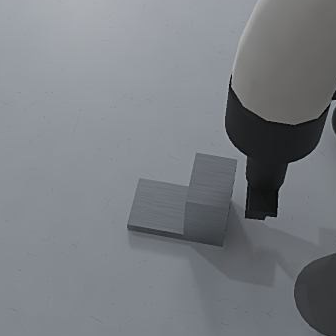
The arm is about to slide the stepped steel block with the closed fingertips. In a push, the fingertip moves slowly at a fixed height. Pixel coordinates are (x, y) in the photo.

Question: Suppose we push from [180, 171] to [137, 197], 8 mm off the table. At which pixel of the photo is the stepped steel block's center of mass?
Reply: [200, 202]

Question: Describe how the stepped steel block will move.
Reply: It slides, and turns counterclockwise by about 25° (seen from above).
